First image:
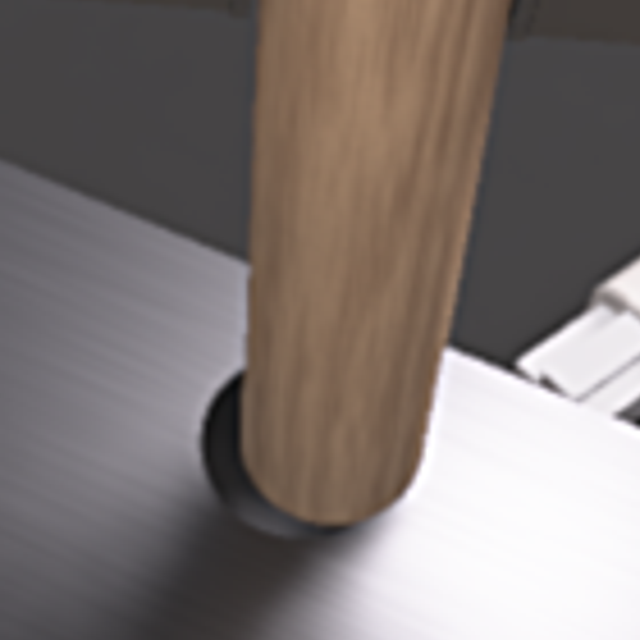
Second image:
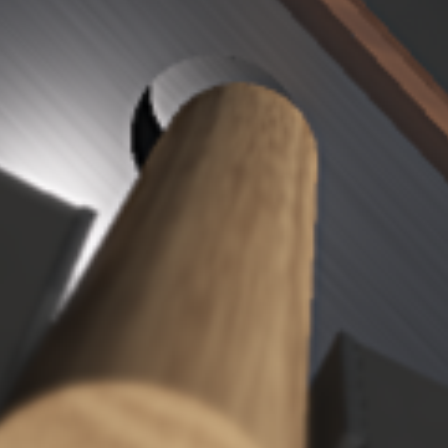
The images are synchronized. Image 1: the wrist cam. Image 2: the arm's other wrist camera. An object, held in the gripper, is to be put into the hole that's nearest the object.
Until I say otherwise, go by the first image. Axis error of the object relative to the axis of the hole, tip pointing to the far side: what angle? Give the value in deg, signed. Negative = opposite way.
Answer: -2

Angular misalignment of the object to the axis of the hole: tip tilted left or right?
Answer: Right

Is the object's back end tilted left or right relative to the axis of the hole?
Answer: Left

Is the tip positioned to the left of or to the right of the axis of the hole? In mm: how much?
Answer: Right, 3 mm

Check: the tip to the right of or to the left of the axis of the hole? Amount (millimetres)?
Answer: Right, 3 mm
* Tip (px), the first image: (333, 440)
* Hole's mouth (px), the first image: (298, 444)
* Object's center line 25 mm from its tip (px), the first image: (349, 302)
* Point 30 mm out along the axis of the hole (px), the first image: (330, 295)
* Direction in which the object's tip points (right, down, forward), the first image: [0.02, 0.52, 0.85]
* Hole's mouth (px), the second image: (216, 139)
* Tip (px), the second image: (238, 161)
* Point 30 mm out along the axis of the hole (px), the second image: (198, 224)
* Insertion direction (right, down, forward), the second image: [0.00, -0.16, 0.99]
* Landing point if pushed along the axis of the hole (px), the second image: (238, 155)
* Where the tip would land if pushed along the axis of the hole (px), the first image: (330, 451)
